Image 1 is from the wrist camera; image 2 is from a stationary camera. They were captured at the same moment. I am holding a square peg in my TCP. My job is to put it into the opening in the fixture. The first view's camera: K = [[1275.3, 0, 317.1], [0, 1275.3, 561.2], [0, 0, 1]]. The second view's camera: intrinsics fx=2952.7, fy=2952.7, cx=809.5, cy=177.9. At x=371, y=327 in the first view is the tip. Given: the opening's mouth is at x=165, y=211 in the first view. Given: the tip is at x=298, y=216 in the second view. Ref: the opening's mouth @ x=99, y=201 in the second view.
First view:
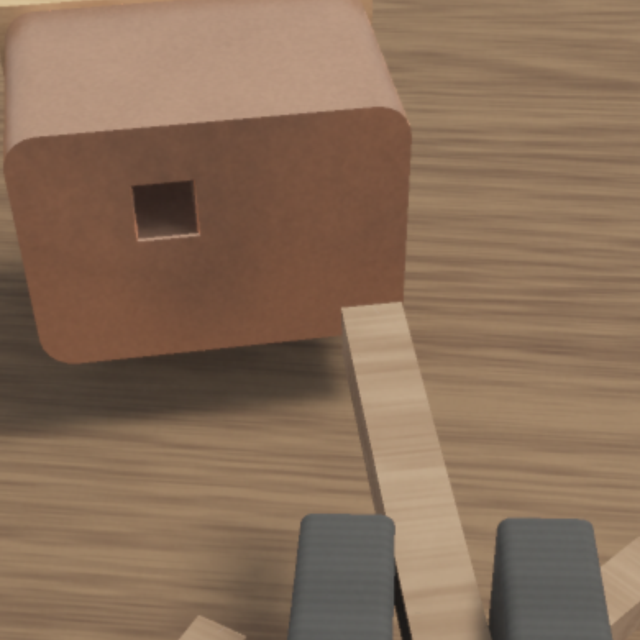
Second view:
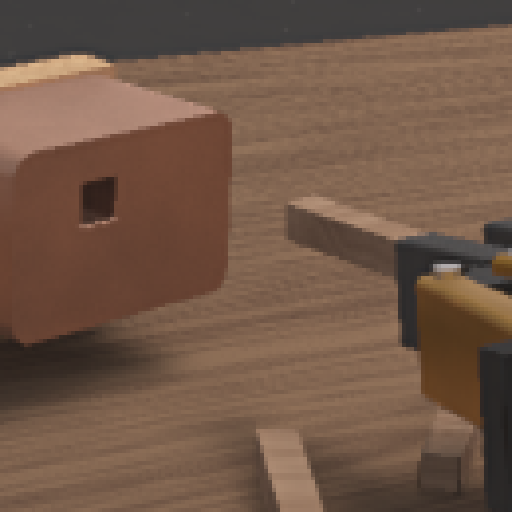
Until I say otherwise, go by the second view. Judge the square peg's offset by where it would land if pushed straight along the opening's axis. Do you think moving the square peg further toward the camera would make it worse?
No

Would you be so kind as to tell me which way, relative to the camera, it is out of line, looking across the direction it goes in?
Away from the camera

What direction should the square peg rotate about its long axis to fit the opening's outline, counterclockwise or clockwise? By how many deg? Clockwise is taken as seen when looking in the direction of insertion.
1 degree clockwise

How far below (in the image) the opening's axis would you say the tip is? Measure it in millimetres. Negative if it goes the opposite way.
-8.9

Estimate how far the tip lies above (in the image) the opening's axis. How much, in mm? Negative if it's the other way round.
+8.9

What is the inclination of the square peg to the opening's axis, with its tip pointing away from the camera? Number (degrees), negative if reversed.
+2

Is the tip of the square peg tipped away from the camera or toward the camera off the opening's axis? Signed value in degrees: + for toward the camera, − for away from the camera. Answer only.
-2

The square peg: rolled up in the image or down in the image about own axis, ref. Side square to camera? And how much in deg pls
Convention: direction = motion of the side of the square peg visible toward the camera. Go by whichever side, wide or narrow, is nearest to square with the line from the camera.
Hard to tell from this view: somewhere between 11 degrees down and 44 degrees down. I'd look again from closer, or from another side.
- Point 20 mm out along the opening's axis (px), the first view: x=178, y=304
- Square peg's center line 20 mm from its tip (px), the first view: x=398, y=443
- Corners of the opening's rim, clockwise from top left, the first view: x=131, y=187, x=193, y=181, x=198, y=234, x=138, y=240
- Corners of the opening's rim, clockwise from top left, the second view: x=82, y=184, x=116, y=176, x=115, y=218, x=81, y=227
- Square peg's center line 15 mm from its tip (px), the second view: x=357, y=237
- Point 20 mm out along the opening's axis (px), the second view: x=176, y=228
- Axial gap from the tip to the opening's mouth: 28.0 mm
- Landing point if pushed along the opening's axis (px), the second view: x=190, y=181
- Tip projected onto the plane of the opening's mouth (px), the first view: x=332, y=196
